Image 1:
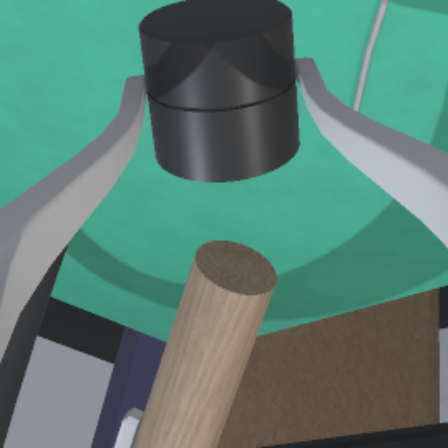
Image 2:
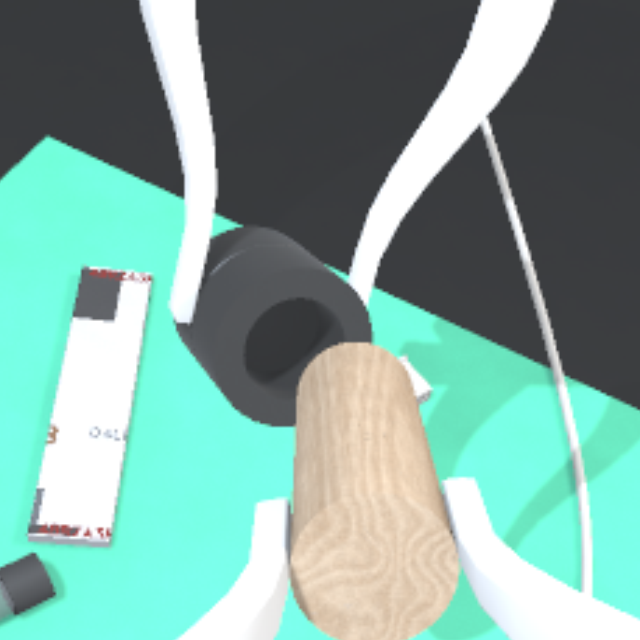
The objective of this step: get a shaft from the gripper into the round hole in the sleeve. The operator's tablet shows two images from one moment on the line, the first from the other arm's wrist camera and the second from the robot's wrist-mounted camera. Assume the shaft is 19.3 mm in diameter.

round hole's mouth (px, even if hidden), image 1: [227, 145]
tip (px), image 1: [236, 266]
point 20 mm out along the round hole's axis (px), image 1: [235, 224]
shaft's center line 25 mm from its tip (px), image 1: [205, 355]
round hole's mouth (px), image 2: [295, 349]
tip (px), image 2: [355, 398]
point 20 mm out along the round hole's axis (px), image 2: [335, 389]
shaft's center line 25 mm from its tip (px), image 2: [361, 452]
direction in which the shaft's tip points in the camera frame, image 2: [-0.08, -0.34, 0.94]
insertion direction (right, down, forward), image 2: [-0.42, -0.40, 0.81]
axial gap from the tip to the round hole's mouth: 29.4 mm
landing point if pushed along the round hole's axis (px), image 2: [294, 338]
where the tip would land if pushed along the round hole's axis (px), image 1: [224, 150]
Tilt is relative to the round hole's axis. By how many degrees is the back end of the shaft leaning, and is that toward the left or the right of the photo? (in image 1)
22°, toward the left.
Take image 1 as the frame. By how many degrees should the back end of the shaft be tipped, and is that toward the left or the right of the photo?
22°, toward the right.
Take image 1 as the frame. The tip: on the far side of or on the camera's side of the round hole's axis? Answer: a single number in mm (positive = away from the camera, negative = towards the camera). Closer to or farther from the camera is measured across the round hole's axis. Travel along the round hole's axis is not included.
-2.1
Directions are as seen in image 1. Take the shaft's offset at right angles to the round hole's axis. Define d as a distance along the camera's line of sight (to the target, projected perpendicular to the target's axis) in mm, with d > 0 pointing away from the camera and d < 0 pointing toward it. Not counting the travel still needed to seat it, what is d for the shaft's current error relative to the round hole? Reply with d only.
-2.1
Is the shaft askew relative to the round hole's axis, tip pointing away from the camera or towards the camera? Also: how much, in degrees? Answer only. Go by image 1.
1° away
